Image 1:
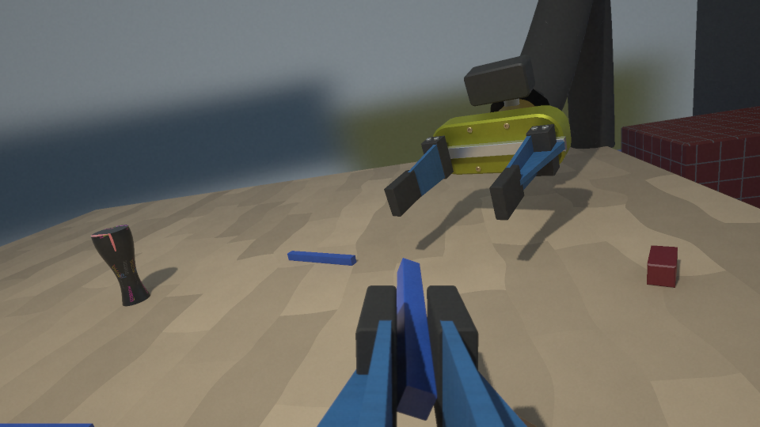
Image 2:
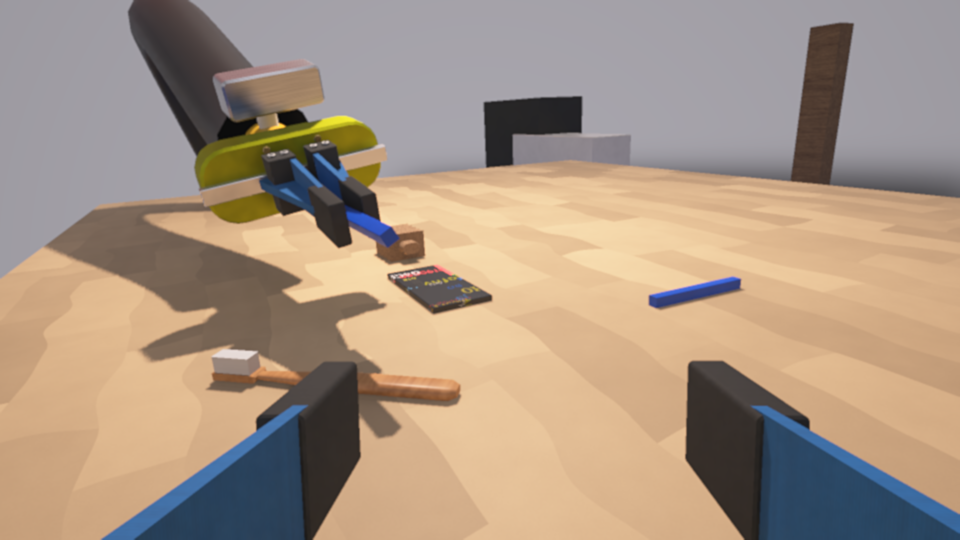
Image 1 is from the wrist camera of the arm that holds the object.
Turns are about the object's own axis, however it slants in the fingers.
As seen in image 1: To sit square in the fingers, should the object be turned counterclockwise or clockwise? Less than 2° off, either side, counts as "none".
Counterclockwise
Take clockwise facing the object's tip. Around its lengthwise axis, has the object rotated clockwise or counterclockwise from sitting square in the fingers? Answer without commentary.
Counterclockwise
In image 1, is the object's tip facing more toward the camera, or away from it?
Away
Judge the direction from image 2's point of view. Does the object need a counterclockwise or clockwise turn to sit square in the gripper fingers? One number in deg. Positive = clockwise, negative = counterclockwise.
20
